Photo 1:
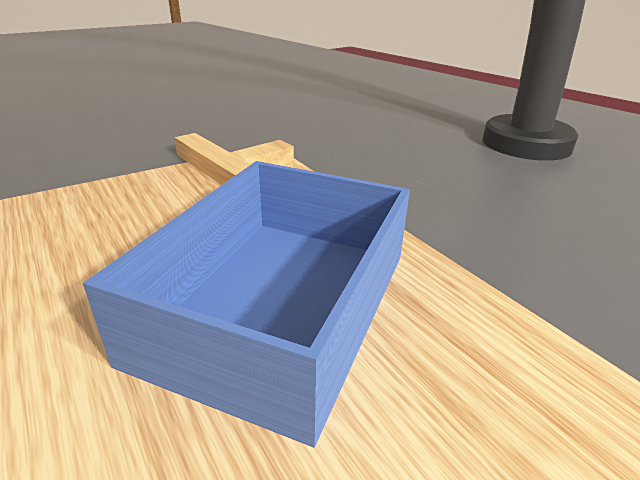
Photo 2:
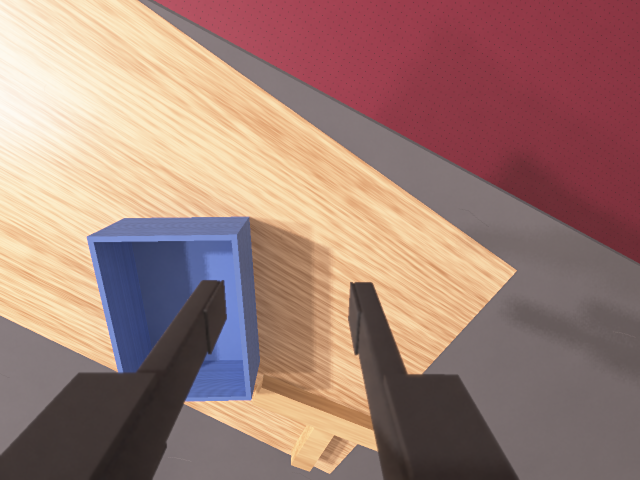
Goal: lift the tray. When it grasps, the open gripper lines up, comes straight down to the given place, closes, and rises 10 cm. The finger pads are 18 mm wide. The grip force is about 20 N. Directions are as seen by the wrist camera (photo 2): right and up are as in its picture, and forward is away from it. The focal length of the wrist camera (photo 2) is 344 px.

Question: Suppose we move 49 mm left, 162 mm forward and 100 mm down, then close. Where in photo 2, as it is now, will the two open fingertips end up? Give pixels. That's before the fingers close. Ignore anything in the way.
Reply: (220, 380) and (278, 380)

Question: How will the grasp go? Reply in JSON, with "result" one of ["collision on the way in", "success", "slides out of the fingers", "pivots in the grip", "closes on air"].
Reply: {"result": "collision on the way in"}
